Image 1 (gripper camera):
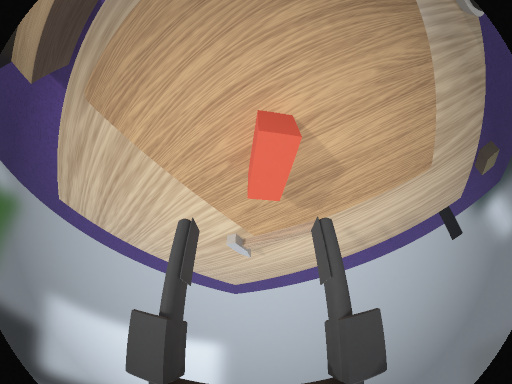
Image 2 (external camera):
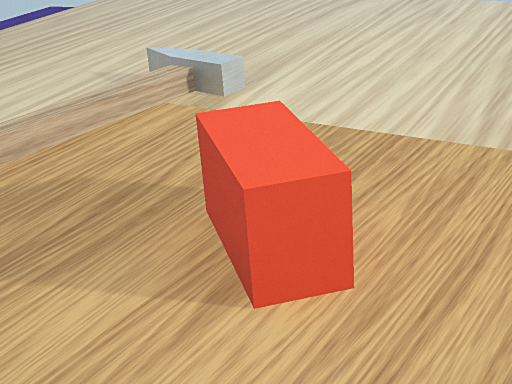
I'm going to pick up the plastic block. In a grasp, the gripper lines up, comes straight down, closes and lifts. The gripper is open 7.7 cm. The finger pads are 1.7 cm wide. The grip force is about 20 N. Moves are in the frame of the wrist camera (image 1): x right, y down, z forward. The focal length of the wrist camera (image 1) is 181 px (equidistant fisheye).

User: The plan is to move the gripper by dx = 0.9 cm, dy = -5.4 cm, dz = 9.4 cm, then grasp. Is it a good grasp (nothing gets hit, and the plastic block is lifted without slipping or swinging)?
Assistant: Yes
